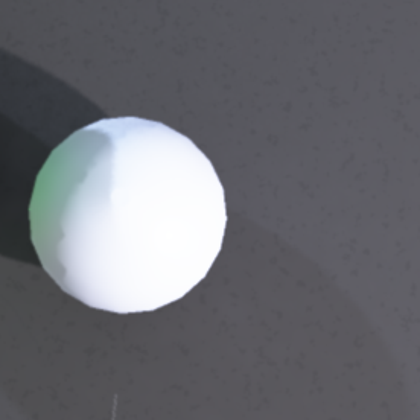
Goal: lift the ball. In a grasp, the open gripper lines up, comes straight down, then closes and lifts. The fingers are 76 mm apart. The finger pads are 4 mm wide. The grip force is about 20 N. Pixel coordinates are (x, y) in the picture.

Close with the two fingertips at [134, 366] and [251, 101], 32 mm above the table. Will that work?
No.
